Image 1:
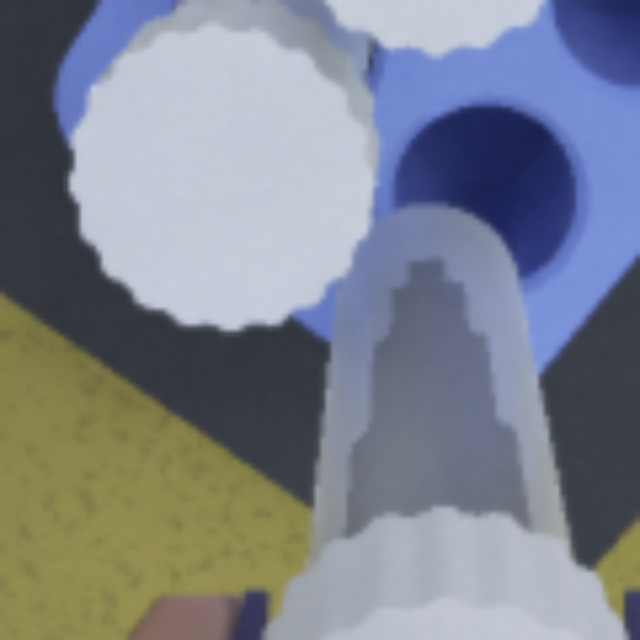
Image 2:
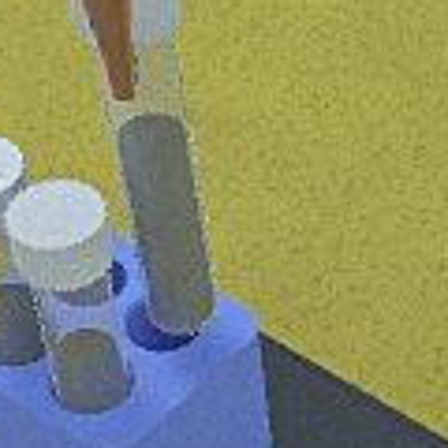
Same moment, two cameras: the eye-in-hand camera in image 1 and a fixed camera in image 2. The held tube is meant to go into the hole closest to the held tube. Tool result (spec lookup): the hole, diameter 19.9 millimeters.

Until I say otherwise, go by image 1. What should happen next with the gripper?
Move the held tube 6.0 mm right and 6.9 mm toward the camera. Then push it straight in.
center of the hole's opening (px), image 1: [484, 201]
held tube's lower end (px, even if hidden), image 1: [428, 293]
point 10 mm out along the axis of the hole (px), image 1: [485, 227]
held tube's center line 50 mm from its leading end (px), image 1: [435, 460]
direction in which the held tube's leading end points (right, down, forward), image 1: [-0.01, -0.45, 0.89]
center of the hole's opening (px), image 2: [163, 321]
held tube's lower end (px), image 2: [184, 311]
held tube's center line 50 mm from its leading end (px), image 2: [155, 158]
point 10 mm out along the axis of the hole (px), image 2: [158, 293]
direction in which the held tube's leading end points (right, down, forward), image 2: [0.02, 0.62, 0.78]
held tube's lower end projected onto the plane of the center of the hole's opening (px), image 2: [188, 337]
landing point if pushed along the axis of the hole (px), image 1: [429, 266]
